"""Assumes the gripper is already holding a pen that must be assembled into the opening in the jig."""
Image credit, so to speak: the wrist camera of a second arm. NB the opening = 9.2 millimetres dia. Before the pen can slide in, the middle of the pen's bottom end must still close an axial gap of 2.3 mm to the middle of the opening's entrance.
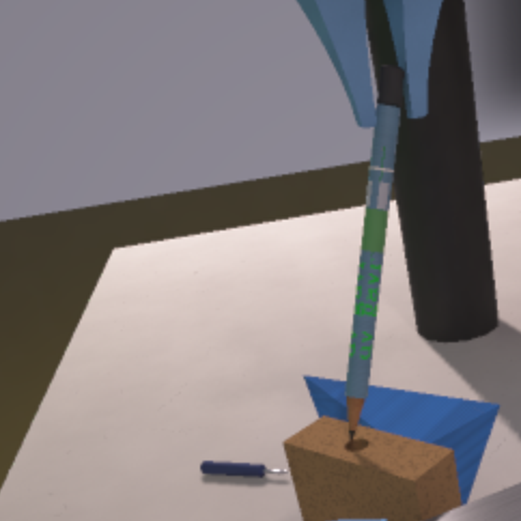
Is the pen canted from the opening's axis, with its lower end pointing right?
no

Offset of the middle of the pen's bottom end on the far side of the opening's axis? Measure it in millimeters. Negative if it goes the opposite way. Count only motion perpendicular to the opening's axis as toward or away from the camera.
-1

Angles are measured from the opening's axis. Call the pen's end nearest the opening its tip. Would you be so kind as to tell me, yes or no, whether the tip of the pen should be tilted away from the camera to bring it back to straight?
Yes
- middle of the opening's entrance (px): [356, 444]
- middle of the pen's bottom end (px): [351, 441]
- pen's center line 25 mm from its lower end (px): [358, 376]
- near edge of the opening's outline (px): [357, 450]
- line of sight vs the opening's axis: 62°
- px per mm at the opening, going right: 2.6
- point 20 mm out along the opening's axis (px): [346, 398]
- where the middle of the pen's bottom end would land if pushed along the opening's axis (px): [352, 446]
